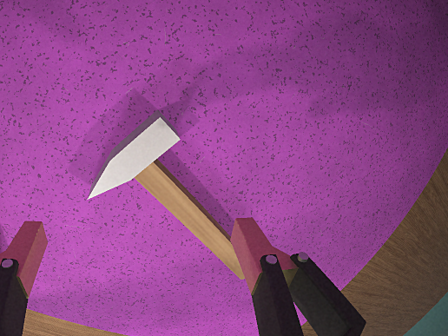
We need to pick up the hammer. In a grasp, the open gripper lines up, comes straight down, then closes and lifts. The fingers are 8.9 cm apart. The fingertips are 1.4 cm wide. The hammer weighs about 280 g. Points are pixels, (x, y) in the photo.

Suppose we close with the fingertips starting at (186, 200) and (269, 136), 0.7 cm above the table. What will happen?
A finger hits the hammer on the way in.
